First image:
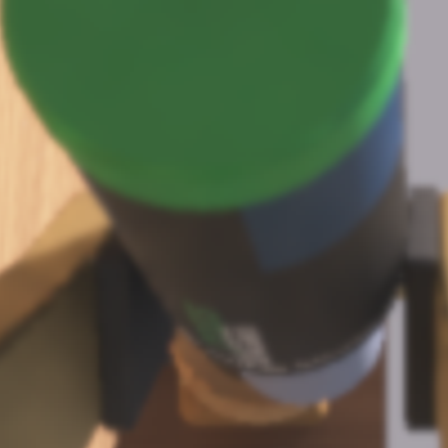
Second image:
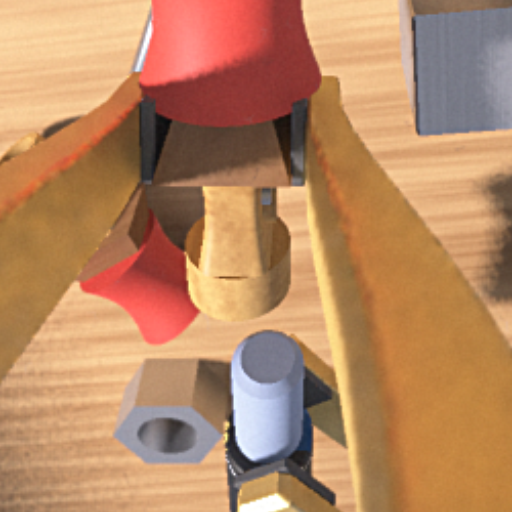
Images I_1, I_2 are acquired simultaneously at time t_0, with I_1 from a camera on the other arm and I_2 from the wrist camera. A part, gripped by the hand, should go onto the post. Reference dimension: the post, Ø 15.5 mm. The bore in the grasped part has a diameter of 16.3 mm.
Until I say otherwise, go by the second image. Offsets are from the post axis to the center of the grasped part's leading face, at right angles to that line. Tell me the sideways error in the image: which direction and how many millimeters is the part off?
Left, 5 mm

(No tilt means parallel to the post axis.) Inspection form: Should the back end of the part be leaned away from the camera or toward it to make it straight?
The back end should be leaned 8° toward the camera.

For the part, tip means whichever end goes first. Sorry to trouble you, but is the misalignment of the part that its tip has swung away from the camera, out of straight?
No

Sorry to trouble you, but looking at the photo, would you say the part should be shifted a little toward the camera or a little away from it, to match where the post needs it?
toward
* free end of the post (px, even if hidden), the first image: [307, 330]
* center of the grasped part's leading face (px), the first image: [265, 312]
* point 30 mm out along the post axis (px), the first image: [324, 387]
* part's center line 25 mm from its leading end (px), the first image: [258, 355]
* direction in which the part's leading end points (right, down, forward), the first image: [0.15, -0.39, -0.91]
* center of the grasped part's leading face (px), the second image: [240, 281]
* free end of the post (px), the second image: [267, 357]
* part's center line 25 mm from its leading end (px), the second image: [235, 182]
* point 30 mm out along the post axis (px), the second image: [265, 262]
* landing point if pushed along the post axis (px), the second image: [242, 330]
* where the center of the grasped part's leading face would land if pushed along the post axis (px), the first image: [249, 273]
